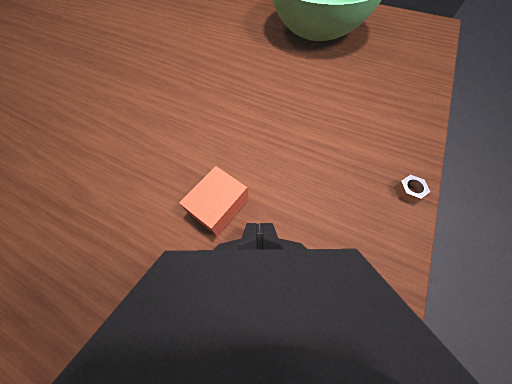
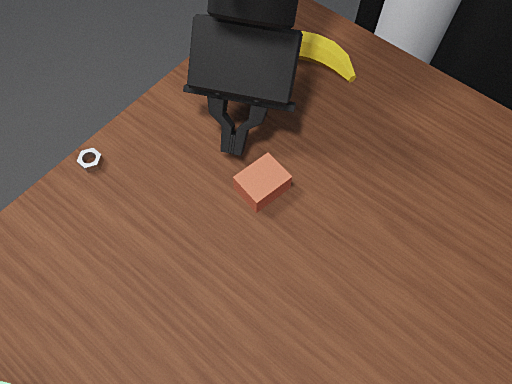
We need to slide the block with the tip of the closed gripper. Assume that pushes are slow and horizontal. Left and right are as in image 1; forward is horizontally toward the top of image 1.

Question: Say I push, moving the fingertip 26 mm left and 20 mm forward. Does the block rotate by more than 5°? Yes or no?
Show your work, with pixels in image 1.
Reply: The push goes from (259, 232) to (227, 208).
In image 1, it goes mostly left.
The center of mass is at (216, 200).
The push's line passes through the center of mass.
Pushing left, through the center of mass, slides it with almost no turn.
Answer: No

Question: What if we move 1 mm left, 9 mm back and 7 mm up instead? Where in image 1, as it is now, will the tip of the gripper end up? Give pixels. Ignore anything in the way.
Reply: (258, 242)

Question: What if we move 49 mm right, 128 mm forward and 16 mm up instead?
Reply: (310, 94)

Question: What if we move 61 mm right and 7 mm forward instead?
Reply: (340, 223)

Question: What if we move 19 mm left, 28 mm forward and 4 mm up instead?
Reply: (235, 196)

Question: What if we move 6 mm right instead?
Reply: (268, 232)

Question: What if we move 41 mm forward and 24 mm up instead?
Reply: (259, 168)
